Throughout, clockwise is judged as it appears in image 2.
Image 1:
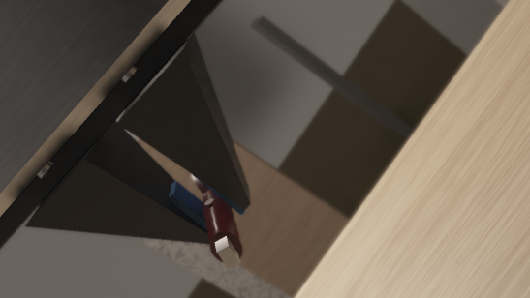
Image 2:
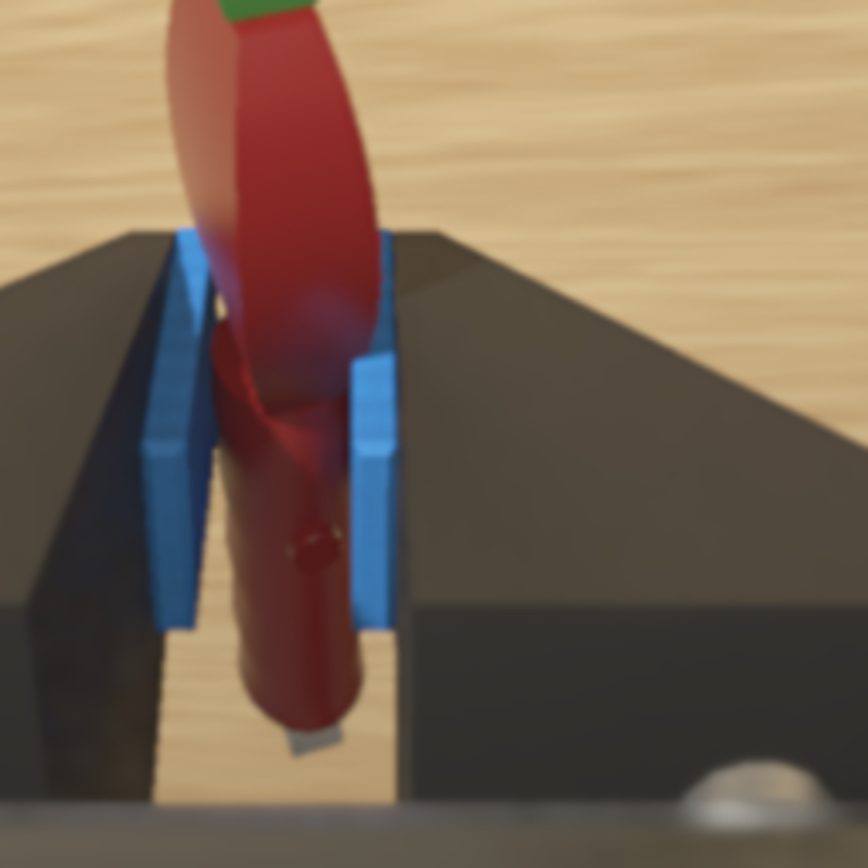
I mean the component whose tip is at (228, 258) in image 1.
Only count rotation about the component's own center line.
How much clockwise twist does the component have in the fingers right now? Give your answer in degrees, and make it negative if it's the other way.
-18
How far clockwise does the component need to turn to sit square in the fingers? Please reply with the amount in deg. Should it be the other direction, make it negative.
+18
